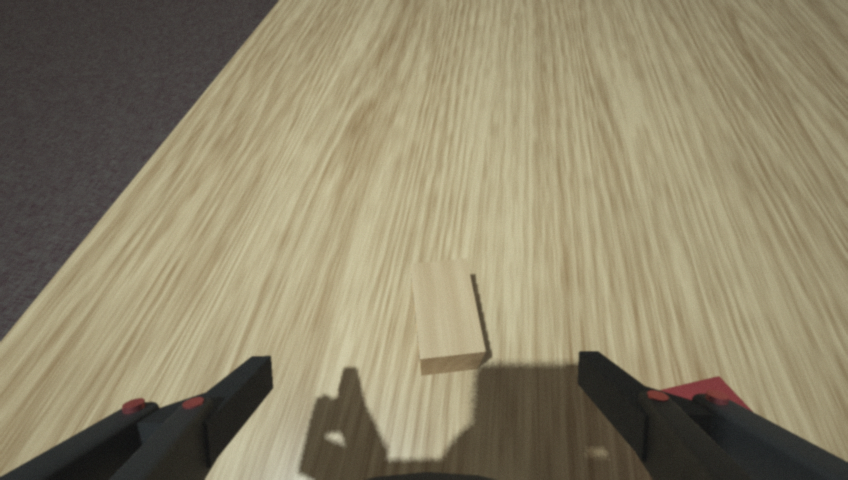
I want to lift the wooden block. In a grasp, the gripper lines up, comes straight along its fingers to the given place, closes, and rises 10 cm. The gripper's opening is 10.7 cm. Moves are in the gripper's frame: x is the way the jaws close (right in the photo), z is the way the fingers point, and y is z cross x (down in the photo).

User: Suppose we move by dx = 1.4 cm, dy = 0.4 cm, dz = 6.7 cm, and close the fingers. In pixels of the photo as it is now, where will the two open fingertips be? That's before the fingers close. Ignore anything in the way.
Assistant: (351, 318) and (550, 315)

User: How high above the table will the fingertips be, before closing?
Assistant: 1.8 cm

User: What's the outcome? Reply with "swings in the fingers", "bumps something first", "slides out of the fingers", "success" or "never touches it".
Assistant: success

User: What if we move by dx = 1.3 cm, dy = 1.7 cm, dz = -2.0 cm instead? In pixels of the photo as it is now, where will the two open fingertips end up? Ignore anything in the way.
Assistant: (291, 459) and (648, 453)

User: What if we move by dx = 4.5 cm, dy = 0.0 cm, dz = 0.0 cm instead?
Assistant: (400, 370) and (705, 366)

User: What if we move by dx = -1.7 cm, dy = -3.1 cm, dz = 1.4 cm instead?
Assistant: (236, 276) and (519, 272)

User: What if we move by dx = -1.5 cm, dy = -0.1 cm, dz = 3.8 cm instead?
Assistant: (273, 330) and (508, 326)
